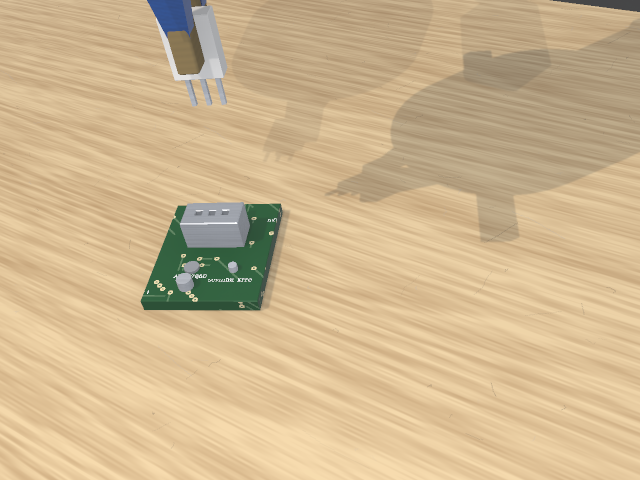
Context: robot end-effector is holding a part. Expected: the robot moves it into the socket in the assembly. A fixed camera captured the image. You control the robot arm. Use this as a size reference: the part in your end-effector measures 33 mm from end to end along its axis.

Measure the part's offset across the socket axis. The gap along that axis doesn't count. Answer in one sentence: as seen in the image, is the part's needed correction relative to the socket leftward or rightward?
Its needed correction is leftward.

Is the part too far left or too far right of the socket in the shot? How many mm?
Right, 10 mm

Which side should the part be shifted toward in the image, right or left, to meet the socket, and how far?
Left, 10 mm

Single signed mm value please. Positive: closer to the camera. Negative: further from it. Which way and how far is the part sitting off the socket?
-3
